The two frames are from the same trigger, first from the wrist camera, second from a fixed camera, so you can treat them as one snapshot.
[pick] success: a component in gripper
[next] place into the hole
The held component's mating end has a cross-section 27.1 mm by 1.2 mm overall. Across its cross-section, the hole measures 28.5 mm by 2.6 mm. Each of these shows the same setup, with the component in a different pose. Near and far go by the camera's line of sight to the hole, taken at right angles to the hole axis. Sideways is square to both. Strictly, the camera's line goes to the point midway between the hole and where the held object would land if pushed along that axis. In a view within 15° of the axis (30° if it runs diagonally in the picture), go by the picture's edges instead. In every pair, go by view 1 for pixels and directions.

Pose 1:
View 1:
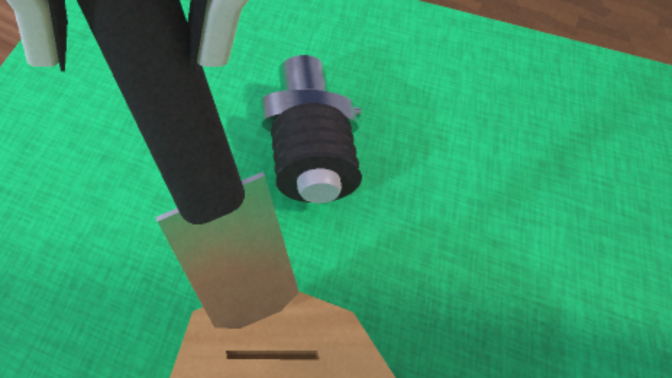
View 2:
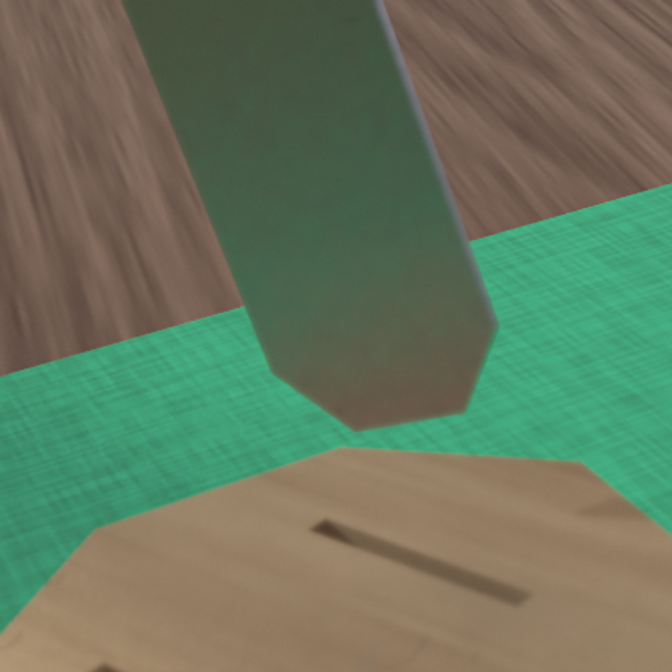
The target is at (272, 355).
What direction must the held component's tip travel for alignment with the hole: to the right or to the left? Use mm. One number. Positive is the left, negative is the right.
-7
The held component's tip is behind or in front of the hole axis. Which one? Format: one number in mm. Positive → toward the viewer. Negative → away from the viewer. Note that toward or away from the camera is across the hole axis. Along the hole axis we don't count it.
-3
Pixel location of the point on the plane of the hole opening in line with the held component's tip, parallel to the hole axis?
(255, 334)

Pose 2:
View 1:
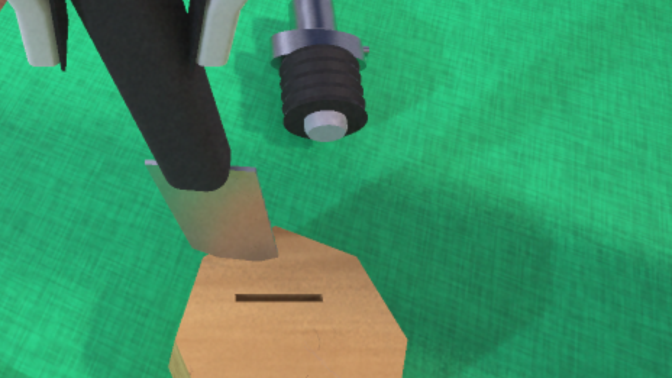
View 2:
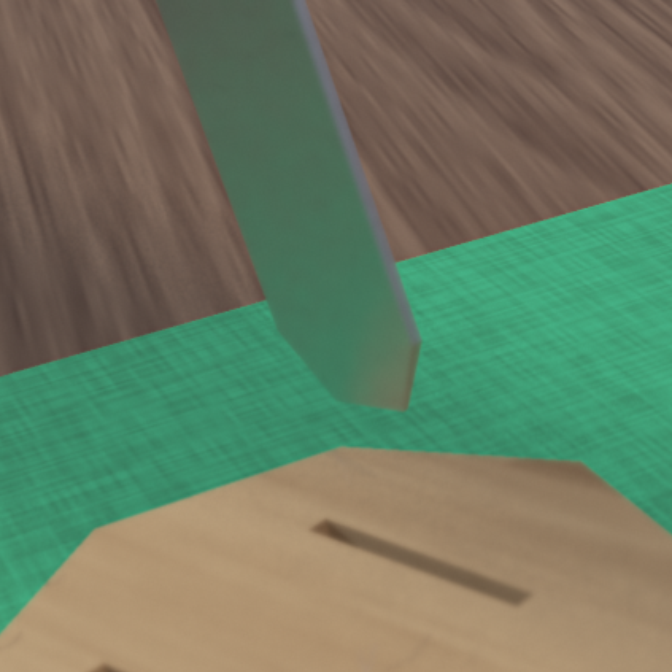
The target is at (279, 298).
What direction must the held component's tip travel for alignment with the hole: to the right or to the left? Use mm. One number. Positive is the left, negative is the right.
-17
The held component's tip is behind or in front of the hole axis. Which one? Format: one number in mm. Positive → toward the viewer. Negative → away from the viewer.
-1
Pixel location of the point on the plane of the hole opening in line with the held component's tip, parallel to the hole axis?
(234, 267)
